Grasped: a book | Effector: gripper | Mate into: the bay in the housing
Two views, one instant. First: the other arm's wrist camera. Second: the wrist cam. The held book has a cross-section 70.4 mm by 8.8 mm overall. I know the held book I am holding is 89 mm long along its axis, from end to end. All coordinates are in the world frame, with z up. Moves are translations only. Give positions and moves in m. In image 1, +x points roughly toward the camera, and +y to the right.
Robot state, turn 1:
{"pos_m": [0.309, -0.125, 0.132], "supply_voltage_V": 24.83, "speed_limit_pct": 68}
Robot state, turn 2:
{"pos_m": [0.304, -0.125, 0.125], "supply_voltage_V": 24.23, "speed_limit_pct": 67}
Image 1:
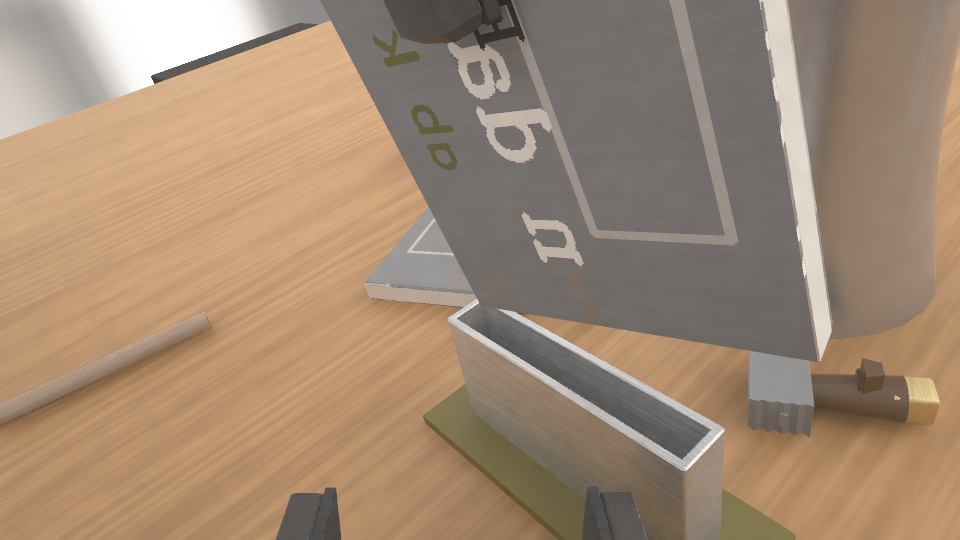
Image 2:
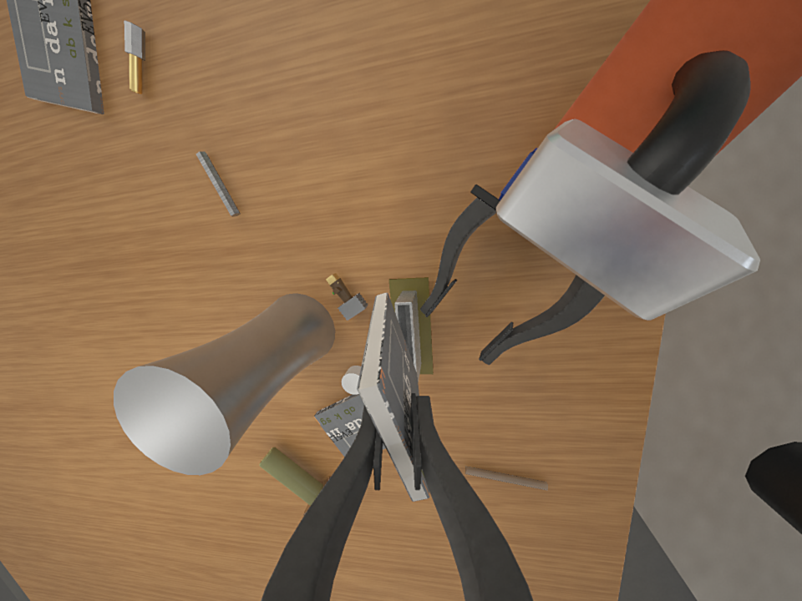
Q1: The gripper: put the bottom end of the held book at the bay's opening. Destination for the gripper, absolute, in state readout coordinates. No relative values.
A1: [0.291, -0.138, 0.102]
